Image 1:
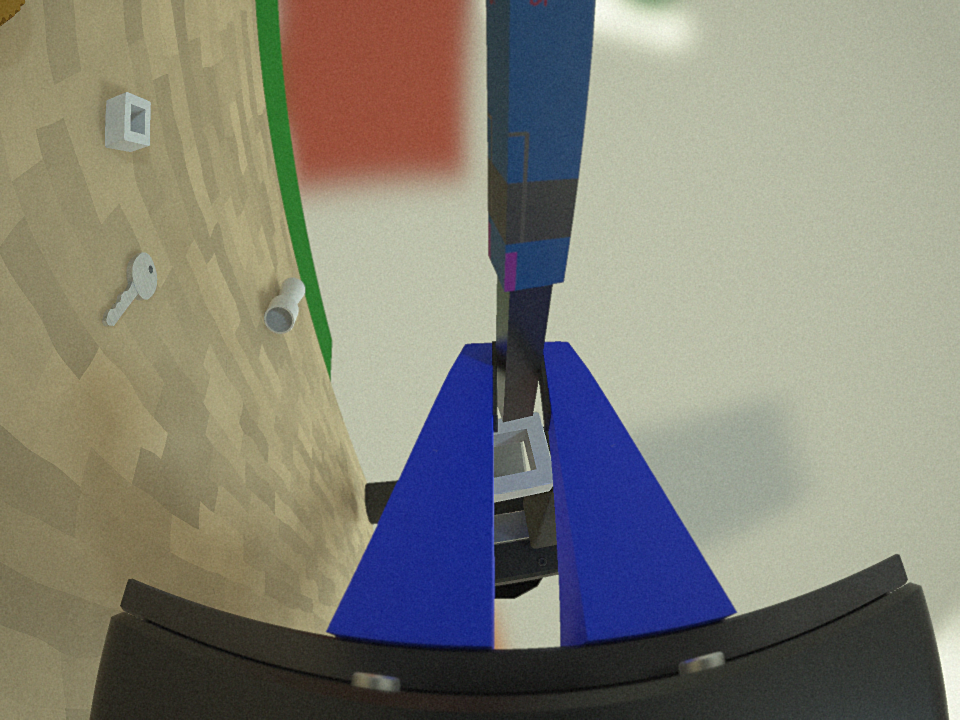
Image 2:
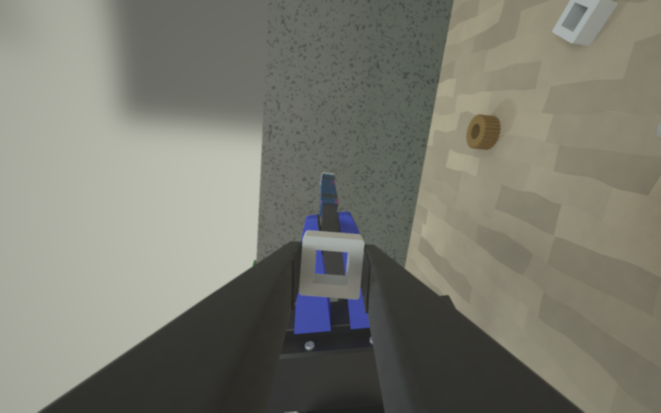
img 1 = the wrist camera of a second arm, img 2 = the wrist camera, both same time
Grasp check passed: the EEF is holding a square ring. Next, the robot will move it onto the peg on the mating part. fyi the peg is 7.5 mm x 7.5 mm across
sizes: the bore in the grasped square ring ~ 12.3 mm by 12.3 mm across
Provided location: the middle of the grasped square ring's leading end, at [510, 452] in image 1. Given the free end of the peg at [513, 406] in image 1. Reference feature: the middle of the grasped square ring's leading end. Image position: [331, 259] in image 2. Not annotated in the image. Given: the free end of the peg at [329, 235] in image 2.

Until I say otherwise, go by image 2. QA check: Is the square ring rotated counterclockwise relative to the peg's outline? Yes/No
Yes
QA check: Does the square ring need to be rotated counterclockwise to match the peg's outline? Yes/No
No
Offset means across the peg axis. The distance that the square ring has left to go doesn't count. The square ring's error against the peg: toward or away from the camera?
Away
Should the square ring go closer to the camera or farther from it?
Closer
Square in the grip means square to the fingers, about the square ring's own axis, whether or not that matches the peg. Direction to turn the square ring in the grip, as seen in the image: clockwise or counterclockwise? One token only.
counterclockwise
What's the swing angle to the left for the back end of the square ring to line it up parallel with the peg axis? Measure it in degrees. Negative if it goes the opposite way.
-1
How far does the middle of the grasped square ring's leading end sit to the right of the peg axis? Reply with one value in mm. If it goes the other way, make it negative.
0.2
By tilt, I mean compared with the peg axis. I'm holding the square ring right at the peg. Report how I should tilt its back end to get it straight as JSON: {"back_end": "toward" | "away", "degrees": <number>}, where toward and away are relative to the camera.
{"back_end": "away", "degrees": 10}
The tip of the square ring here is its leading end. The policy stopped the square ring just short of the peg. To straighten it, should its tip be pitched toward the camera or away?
Its tip should be pitched toward the camera.
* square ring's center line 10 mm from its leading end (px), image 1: [508, 462]
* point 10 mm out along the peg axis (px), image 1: [511, 427]
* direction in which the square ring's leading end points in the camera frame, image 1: [-0.02, -0.50, -0.86]
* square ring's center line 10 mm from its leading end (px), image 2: [331, 266]
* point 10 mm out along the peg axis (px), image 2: [330, 243]
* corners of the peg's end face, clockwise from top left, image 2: [322, 226], [339, 228], [336, 243], [320, 241]
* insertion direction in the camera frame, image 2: [-0.02, -0.26, 0.96]
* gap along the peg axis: 18.9 mm
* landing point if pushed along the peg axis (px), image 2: [330, 241]
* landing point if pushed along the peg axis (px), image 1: [513, 417]
